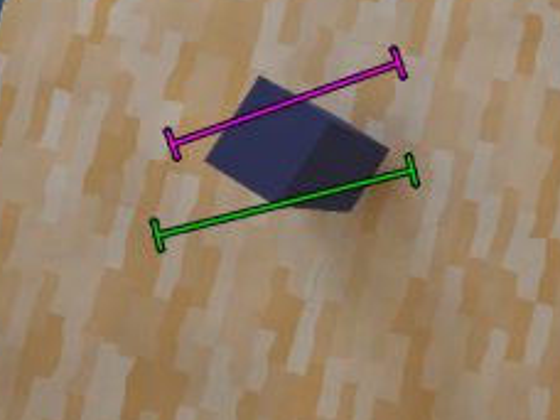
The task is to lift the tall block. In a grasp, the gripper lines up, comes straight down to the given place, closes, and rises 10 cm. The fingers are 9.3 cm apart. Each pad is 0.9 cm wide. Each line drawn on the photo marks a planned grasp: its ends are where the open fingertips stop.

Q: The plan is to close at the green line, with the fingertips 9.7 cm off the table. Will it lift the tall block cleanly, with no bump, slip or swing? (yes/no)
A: no
